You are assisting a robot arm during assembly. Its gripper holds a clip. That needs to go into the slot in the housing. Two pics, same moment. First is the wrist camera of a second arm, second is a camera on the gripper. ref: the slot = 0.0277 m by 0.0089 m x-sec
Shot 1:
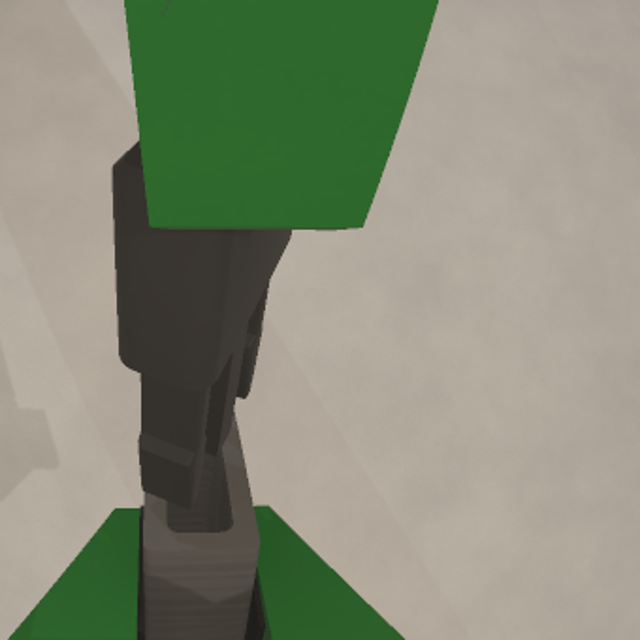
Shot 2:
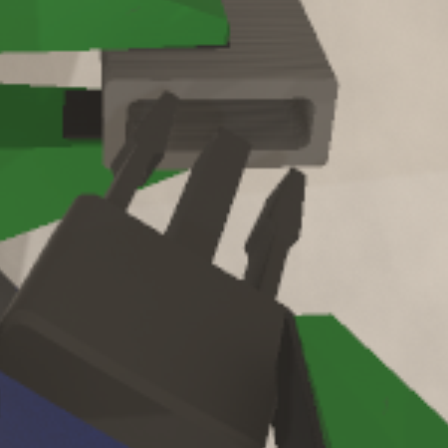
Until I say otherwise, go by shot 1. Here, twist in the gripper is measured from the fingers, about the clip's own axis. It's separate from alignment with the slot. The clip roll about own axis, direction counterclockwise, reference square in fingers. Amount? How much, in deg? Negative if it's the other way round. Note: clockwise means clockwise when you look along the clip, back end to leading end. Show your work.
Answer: Across its leading end, its midline runs from [176, 427] to [223, 445]
Square in the fingers, that would run from [174, 436] to [225, 435]
So it's rolled about 26° clockwise
Answer: -26
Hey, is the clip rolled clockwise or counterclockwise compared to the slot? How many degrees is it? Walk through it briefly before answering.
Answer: Across its leading end, its midline runs from [176, 427] to [223, 445]
Matched to the slot, that would run from [174, 436] to [225, 435]
So it's rolled about 26° clockwise
Answer: clockwise, 26°
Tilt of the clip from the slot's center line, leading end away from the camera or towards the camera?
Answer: away
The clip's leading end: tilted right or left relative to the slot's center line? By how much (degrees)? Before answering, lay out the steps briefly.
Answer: Leading end at [200, 436]
30 mm back along its center line: [216, 277]
If it were straight, that would be at [207, 237]
The difference has a component of 9.3 px right
At about 8.59 px/mm, that's 9.3 / 8.59 = 1.1 mm
Its back end leans asin(1.1 / 30) = 2° that way, so its leading end points left
Answer: left, 2°
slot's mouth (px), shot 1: [195, 467]
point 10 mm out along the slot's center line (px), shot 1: [197, 413]
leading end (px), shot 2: [224, 151]
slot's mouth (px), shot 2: [220, 125]
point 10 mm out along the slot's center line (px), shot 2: [229, 164]
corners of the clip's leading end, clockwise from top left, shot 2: [165, 89], [307, 175], [280, 209], [141, 125]
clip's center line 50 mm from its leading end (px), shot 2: [121, 408]
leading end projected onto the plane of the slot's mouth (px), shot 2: [219, 128]
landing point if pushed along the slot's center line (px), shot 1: [198, 468]
